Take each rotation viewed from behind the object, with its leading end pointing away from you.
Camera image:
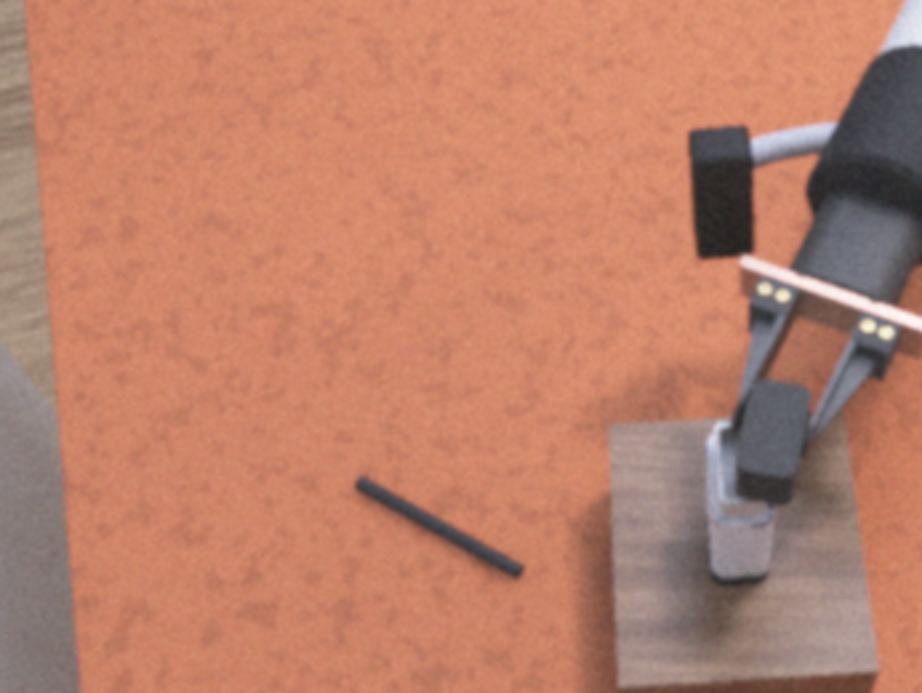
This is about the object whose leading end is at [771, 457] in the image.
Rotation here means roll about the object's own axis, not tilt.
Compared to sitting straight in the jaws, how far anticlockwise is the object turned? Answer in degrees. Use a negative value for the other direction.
12
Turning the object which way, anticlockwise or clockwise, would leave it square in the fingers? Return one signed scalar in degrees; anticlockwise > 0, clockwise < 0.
-12
